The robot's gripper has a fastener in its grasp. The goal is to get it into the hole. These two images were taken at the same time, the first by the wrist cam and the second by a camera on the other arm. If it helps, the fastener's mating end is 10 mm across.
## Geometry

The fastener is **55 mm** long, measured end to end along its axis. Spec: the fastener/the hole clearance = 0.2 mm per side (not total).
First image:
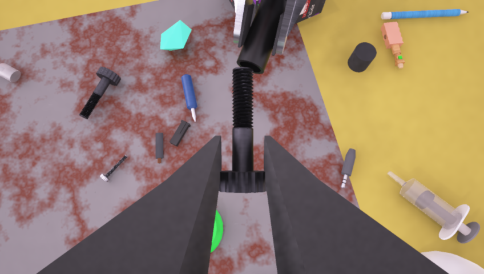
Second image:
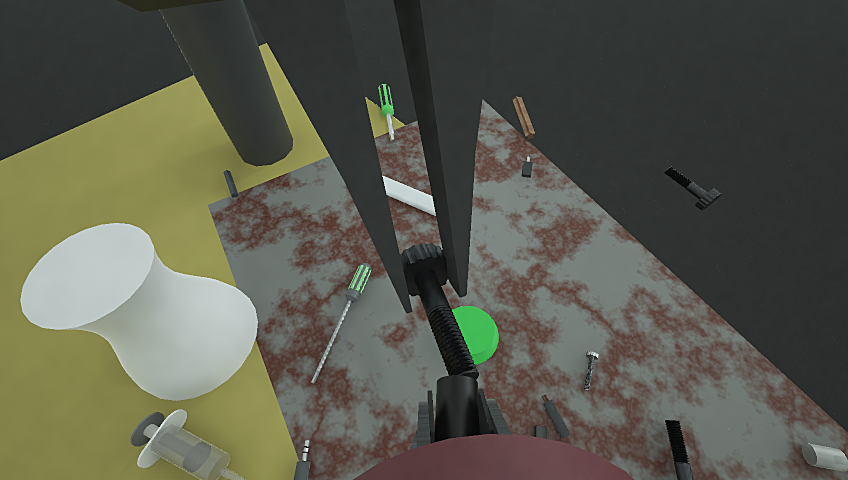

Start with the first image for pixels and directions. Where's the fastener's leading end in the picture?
x=242, y=69

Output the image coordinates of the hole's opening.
x=250, y=67

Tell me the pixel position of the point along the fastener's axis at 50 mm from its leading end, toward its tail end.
x=242, y=178

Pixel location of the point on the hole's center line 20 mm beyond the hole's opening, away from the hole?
x=234, y=107

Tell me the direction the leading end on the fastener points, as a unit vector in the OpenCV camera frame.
[0.00, -1.00, 0.08]

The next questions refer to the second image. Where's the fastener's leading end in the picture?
x=466, y=379

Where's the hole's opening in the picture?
x=457, y=383

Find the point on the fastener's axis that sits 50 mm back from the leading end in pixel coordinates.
x=422, y=272

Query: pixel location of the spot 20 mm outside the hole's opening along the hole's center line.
x=457, y=327

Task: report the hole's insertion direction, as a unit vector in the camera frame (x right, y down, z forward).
[-0.06, 0.75, -0.66]

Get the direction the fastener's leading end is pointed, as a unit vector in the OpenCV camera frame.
[0.29, 0.66, -0.69]

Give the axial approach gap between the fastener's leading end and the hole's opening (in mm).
2 mm

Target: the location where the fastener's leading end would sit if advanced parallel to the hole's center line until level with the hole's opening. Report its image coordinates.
x=466, y=385

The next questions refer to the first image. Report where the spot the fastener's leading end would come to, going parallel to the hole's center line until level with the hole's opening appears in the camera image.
x=244, y=66

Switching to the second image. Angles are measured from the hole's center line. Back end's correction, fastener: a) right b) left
a

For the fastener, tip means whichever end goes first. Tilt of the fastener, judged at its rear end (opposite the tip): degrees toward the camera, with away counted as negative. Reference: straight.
-4°

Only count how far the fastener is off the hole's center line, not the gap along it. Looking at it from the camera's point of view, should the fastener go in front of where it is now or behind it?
front

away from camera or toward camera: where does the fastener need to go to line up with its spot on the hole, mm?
toward camera, 1 mm
